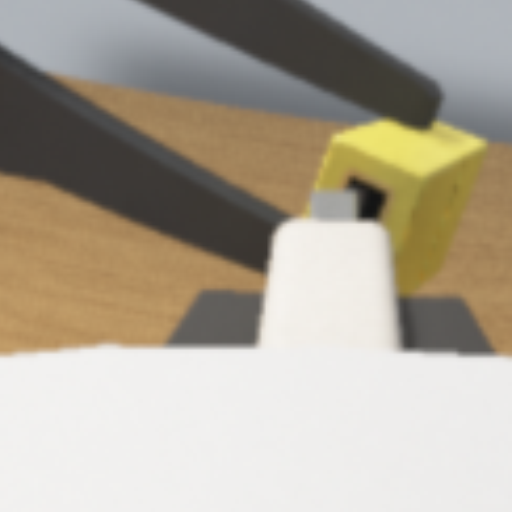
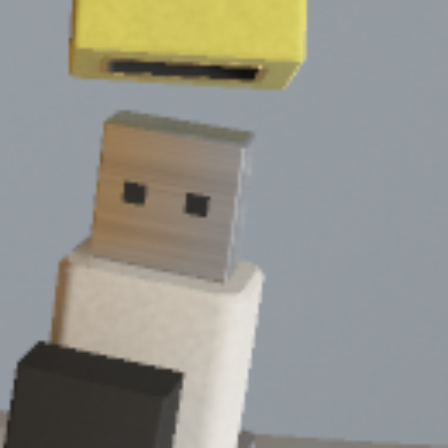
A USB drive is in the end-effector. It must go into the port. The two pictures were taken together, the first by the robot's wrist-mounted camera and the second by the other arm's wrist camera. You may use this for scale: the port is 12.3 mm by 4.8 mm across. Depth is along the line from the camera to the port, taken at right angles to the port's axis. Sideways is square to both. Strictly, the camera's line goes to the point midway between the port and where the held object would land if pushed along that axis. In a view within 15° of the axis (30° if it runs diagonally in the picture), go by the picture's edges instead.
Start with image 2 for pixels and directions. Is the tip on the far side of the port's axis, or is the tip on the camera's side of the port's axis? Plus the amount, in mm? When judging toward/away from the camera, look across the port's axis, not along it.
0.0 mm
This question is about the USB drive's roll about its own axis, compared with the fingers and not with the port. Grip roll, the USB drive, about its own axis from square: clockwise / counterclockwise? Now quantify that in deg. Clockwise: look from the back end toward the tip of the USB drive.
0 deg
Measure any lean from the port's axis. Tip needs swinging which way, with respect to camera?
Away from the camera.
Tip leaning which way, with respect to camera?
Toward the camera.
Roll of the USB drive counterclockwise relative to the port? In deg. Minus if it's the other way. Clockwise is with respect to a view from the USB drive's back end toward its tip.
16
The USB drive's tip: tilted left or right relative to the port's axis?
right
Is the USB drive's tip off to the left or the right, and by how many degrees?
The right, 4°
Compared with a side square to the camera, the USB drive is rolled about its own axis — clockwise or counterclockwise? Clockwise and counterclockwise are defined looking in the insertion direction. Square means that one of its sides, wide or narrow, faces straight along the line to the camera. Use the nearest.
counterclockwise
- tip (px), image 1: [332, 242]
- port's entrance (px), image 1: [351, 233]
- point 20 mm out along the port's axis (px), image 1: [260, 280]
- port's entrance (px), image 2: [182, 70]
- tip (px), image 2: [180, 126]
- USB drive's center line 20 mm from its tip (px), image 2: [151, 350]
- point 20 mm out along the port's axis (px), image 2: [169, 311]
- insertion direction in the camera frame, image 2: [0.08, -0.95, 0.31]
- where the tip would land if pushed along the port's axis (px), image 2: [183, 70]
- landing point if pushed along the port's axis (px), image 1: [351, 232]
